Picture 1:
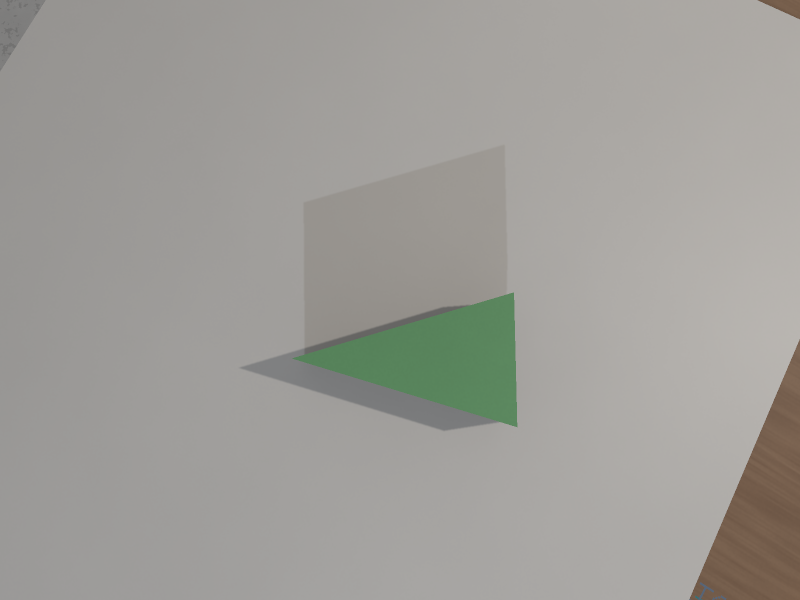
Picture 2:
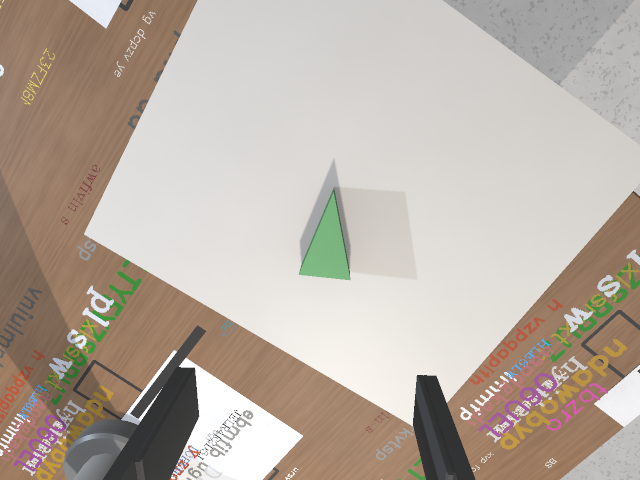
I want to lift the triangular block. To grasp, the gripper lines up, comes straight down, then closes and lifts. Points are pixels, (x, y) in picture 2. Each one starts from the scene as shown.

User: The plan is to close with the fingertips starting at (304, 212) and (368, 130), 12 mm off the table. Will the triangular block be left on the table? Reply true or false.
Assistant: true

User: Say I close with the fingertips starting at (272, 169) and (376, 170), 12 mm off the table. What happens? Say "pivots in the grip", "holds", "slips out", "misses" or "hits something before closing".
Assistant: misses

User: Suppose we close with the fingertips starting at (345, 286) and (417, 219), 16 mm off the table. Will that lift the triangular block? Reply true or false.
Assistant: false

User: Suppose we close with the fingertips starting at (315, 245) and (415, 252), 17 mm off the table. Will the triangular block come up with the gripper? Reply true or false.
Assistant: false

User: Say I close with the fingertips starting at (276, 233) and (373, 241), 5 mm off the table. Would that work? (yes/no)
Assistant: yes

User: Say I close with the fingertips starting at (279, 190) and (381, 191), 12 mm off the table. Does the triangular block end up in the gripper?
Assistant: Yes.
